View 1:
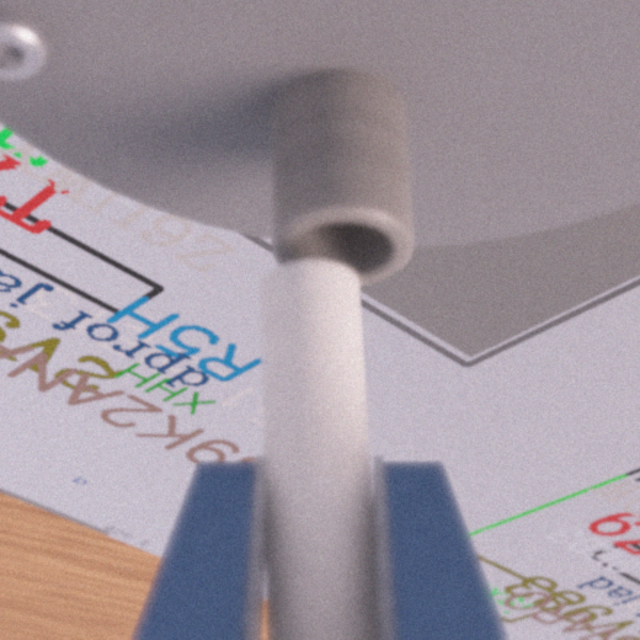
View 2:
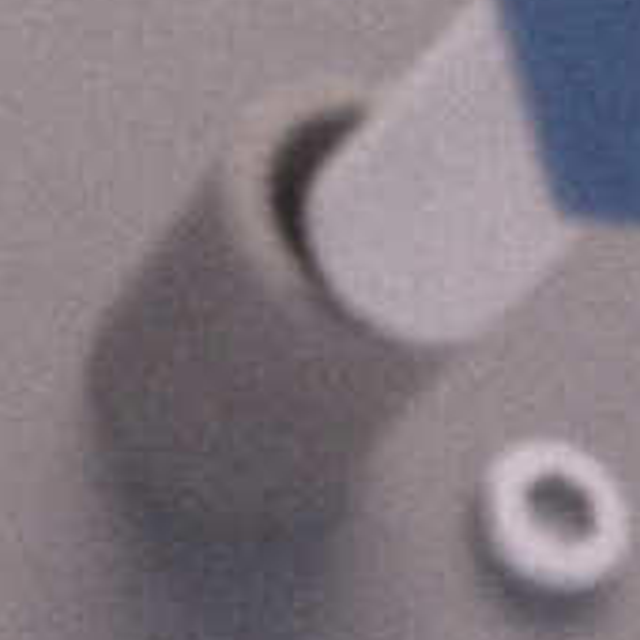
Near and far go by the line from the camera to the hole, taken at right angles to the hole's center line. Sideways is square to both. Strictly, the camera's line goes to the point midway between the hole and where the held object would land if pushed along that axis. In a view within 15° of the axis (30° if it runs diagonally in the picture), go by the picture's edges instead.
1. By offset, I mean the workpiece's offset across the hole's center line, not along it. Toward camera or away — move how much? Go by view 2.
2.2 mm away from the camera.

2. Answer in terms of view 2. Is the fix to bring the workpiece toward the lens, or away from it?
Away from the lens, 2.2 mm.

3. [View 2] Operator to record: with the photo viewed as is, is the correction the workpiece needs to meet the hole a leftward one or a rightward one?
Leftward

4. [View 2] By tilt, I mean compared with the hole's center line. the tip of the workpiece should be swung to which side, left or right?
right

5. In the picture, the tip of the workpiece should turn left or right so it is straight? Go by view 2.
right

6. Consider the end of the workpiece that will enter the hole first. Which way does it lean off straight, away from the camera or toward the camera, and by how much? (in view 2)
Toward the camera, 2°

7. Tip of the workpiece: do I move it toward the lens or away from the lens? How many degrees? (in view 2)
Away from the lens, 2°
